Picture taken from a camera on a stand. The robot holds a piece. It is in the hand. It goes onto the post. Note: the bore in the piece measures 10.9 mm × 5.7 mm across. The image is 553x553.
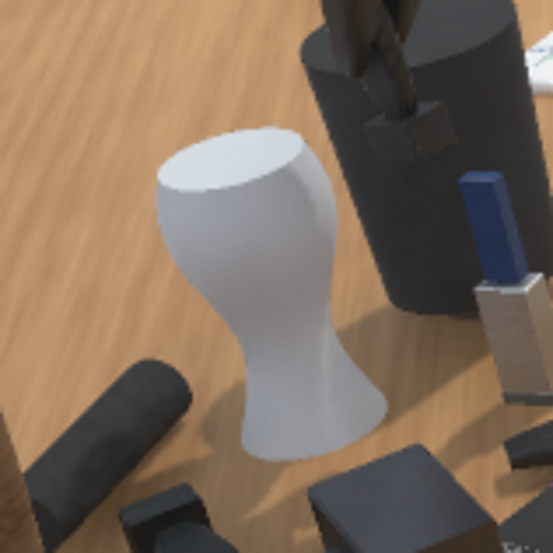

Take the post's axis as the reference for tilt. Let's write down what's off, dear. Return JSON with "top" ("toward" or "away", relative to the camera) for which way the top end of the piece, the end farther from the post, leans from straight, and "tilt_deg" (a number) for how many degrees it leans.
{"top": "away", "tilt_deg": 7}

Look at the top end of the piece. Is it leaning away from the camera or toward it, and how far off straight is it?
Away from the camera, 7 degrees

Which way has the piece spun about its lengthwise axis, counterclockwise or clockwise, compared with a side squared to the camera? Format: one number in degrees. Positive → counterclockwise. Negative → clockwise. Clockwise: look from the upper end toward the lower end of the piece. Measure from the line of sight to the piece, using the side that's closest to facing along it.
35

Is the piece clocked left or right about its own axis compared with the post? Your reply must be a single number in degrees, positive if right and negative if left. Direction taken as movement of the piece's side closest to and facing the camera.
-15

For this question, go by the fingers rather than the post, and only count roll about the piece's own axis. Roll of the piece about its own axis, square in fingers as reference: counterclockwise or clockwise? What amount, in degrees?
6° clockwise

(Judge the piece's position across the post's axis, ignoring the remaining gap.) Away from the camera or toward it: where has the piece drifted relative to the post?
Away from it

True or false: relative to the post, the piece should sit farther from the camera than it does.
False

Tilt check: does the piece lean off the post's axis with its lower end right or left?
right

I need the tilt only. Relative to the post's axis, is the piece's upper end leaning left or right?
left
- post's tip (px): [479, 174]
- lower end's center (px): [419, 152]
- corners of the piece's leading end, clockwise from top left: [378, 164], [414, 142], [460, 140], [423, 163]

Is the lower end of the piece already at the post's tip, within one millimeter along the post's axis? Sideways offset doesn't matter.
no
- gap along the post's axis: 5.3 mm
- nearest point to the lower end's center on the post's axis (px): [474, 155]
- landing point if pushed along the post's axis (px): [424, 171]
